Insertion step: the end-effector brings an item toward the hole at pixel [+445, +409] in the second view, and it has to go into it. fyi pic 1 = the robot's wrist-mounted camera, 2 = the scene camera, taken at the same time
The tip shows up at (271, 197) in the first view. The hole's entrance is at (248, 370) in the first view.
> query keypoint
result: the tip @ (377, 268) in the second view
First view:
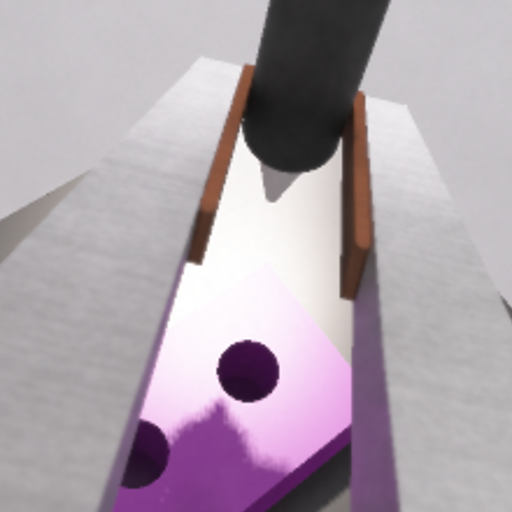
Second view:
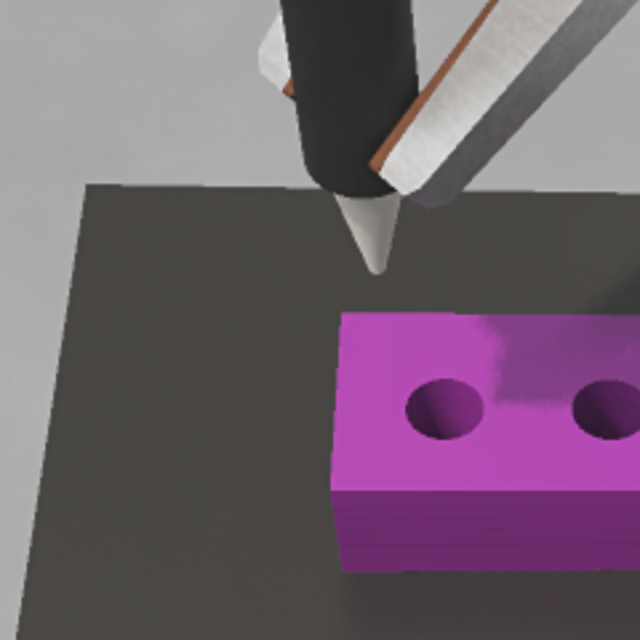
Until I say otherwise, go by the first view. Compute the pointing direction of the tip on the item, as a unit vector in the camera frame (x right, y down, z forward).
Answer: [-0.18, 0.62, 0.76]
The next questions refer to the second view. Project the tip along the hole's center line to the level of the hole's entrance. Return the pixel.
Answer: (398, 467)
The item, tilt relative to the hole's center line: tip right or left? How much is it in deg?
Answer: 0°
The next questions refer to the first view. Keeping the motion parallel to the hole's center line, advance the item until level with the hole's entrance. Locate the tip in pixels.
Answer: (240, 305)
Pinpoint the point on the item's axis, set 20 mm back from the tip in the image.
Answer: (295, 115)
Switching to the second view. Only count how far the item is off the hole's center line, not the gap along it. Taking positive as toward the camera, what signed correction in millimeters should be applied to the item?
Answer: -8.4 mm
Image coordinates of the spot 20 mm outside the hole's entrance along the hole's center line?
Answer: (436, 300)
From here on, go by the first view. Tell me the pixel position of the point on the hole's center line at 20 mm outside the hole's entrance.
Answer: (266, 318)
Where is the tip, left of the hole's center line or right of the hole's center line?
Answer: Left
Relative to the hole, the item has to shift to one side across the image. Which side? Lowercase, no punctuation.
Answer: right
